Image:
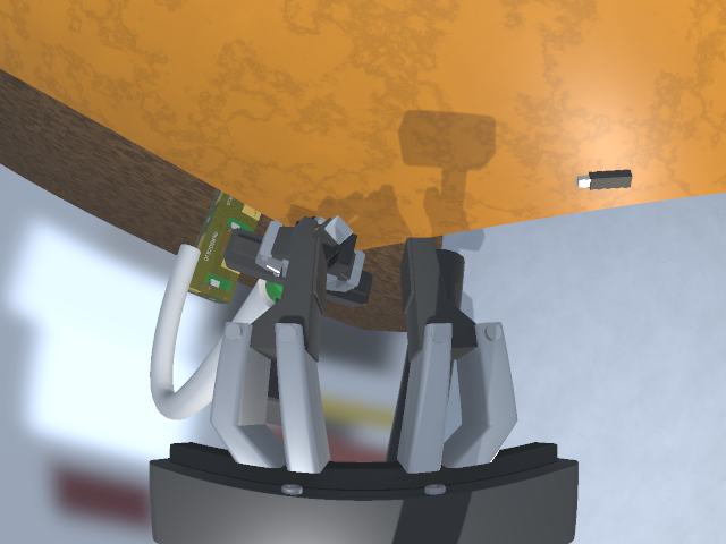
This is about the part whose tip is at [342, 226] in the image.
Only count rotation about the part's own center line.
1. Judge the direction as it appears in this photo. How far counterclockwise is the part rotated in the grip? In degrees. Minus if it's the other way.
-30

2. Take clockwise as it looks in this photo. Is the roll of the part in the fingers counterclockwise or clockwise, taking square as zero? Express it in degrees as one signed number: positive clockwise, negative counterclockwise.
30

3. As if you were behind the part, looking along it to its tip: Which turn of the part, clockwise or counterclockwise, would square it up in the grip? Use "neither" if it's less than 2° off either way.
Clockwise
